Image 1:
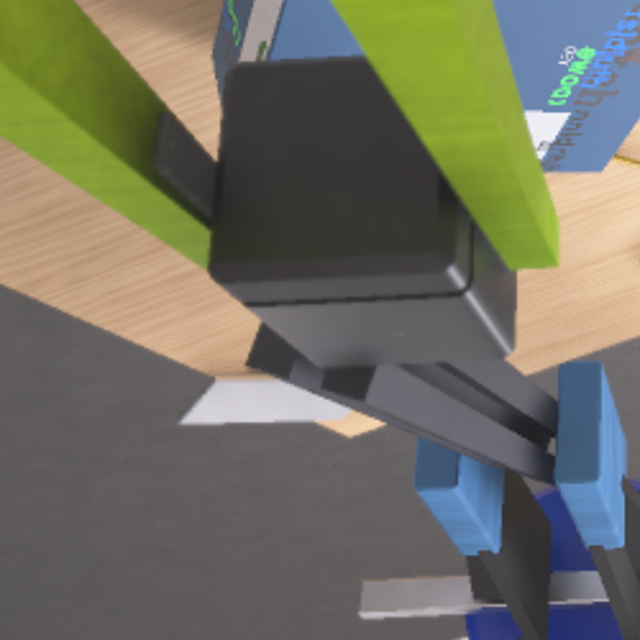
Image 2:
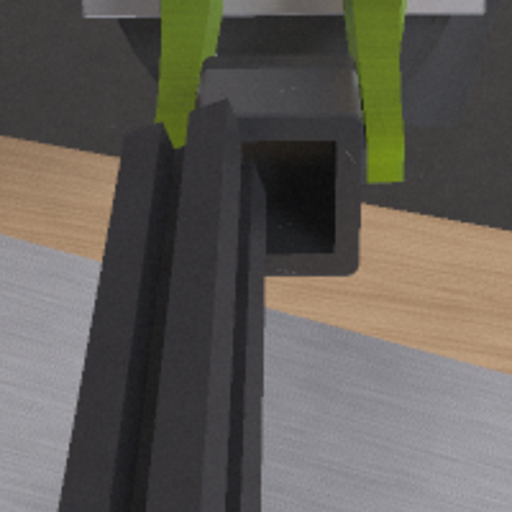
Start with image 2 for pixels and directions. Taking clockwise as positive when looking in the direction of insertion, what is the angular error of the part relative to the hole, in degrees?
-19.5°
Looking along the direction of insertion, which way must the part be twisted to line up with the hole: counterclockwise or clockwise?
clockwise
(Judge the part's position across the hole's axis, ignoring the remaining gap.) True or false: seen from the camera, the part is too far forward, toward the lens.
True
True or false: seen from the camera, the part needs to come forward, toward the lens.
False
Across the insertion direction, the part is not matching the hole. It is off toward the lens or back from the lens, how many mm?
Toward the lens, 4 mm.
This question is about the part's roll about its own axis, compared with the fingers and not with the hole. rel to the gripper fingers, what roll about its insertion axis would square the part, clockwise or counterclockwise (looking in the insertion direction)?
clockwise
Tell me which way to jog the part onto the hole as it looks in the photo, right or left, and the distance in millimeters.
Right, 12 millimeters
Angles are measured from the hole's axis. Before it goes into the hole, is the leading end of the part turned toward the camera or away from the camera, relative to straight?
toward
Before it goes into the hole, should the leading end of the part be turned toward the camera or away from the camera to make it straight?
away
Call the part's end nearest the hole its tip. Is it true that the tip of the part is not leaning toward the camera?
No
